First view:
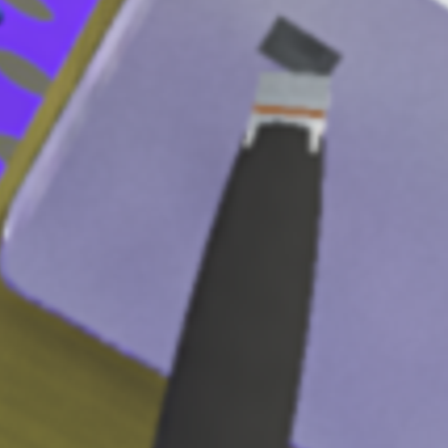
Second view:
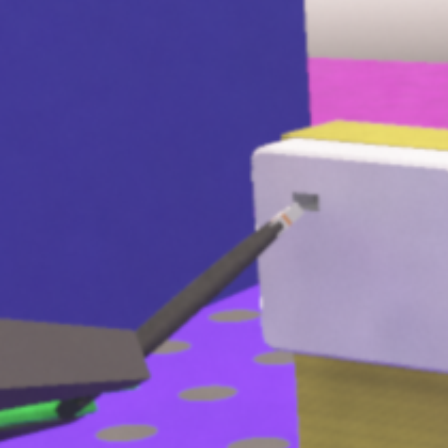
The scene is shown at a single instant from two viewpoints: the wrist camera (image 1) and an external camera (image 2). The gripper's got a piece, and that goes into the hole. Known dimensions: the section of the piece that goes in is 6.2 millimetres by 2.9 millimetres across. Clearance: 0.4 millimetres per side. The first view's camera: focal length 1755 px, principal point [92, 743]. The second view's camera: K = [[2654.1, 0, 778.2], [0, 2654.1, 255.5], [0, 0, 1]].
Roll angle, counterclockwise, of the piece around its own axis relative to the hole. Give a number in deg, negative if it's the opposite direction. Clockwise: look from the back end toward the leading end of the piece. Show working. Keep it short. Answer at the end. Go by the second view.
Across its leading end, its midline runs from [288, 207] to [296, 217]
Matched to the hole, that would run from [290, 206] to [293, 218]
So it's rolled about 30° counterclockwise
=> 30
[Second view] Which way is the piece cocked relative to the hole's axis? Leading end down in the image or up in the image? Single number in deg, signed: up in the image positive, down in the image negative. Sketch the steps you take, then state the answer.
Leading end at [292, 212]
50 mm back along its center line: [155, 332]
If it were straight, that would be at [136, 260]
The difference has a component of 74.5 px down in the image
At about 5.03 px/mm, that's 74.5 / 5.03 = 14.8 mm
Its back end leans asin(14.8 / 50) = 17° that way, so its leading end points up in the image
=> 17
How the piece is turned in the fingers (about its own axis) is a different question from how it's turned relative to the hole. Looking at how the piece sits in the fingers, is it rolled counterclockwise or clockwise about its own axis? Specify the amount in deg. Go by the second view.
Counterclockwise, 2°
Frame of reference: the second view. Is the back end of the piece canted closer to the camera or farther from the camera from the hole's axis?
Farther
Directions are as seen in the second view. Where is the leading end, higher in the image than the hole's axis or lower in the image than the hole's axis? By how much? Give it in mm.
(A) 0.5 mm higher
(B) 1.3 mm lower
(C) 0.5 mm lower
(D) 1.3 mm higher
B
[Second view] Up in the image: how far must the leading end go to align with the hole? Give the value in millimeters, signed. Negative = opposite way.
1.3
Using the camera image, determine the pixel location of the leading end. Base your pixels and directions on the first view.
[295, 86]
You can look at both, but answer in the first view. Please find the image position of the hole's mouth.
[299, 53]
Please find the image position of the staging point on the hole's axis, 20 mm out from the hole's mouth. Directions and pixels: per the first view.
[305, 135]
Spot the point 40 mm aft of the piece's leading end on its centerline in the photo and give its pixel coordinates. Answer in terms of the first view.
[229, 405]
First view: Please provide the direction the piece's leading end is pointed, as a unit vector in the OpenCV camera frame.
[0.19, -0.81, 0.55]
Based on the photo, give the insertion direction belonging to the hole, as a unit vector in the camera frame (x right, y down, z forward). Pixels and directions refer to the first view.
[0.07, -0.64, 0.77]
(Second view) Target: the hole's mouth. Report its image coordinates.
[305, 201]
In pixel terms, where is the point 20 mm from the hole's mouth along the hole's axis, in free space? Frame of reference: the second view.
[247, 219]
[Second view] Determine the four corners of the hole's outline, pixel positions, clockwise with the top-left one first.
[292, 192], [318, 194], [319, 211], [293, 209]
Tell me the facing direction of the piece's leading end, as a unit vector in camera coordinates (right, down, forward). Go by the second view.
[0.41, -0.49, 0.77]
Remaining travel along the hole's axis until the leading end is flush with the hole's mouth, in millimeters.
5.2 mm
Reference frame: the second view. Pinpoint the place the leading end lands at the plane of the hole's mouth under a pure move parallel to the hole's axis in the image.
[307, 207]
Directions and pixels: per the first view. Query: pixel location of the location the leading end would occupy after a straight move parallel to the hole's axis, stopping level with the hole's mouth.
[293, 66]
